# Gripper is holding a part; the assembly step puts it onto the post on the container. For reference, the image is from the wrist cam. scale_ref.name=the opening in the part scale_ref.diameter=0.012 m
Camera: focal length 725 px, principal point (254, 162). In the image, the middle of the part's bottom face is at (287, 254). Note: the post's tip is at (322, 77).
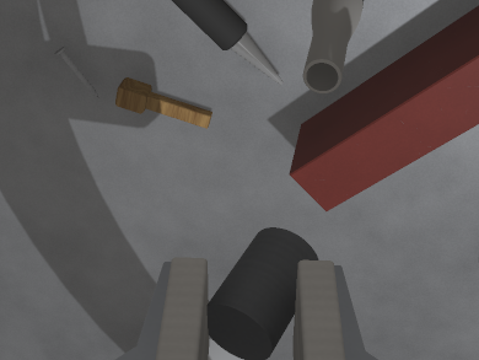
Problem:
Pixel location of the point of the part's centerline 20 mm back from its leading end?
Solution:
(241, 326)
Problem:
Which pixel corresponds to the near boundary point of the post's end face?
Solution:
(325, 60)
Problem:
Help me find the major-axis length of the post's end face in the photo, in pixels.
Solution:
39 px
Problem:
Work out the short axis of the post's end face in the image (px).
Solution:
34 px
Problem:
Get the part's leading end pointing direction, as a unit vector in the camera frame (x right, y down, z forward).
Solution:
[0.46, -0.59, 0.67]
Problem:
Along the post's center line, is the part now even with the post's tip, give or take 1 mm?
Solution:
No
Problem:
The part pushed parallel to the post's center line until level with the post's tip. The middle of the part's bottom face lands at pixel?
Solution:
(318, 107)
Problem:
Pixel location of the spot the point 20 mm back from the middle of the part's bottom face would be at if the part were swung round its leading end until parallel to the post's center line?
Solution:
(271, 328)
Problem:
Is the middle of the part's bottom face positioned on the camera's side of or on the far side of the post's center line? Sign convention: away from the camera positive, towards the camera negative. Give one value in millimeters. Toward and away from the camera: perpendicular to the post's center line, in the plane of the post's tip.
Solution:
+9
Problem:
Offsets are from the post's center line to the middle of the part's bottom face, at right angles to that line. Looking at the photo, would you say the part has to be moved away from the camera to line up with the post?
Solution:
No
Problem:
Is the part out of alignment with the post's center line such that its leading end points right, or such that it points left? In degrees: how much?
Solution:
Right, 16°
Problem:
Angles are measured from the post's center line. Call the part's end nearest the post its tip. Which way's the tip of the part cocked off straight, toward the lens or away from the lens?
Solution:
Toward
